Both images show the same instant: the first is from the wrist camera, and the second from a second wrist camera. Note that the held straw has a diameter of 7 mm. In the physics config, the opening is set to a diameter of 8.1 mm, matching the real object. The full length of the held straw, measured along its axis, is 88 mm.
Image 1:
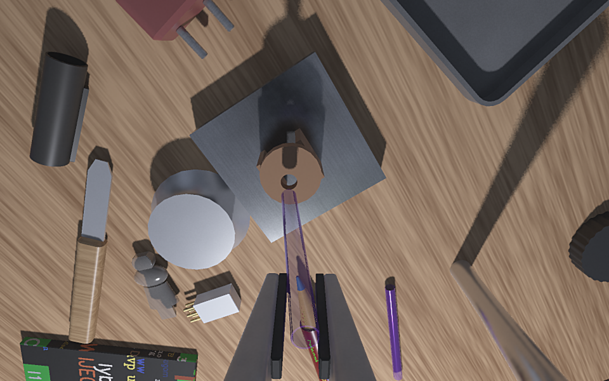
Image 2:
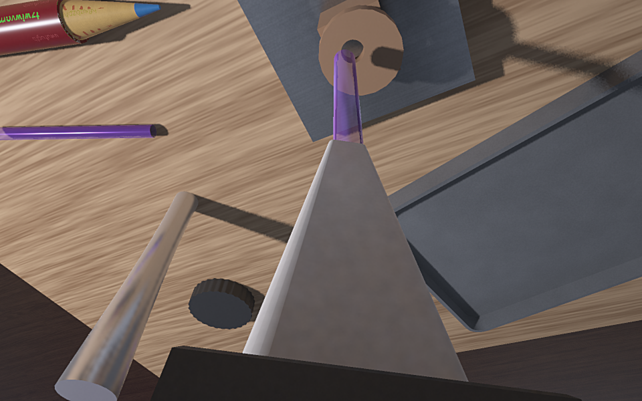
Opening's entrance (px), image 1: (289, 182)
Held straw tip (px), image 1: (288, 196)
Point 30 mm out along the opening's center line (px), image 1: (288, 209)
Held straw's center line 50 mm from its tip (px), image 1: (295, 252)
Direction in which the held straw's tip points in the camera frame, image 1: [-0.09, -0.36, 0.93]
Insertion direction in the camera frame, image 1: [-0.03, -0.39, 0.92]
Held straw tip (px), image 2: (344, 60)
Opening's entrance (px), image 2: (352, 51)
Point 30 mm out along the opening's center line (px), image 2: (354, 84)
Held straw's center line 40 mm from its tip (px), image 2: (347, 123)
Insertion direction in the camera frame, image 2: [0.05, -0.62, 0.78]
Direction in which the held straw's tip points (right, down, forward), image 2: [0.03, -0.67, 0.74]
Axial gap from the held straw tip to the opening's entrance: 10.3 mm
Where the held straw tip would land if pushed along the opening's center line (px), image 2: (344, 50)
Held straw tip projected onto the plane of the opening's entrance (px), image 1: (289, 187)
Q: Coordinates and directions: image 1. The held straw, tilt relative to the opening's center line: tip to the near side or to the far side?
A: Far side
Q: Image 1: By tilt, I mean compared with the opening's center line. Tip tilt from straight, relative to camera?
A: 1.7° away from the camera.
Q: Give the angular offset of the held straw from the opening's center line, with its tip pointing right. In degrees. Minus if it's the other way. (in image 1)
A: -3.2
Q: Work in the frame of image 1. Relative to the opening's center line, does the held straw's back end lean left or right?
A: Right
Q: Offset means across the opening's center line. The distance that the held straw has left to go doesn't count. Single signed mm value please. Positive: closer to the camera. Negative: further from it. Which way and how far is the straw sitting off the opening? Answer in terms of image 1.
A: -2.9
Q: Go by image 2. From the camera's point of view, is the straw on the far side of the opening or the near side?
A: The near side
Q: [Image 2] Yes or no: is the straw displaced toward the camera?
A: Yes
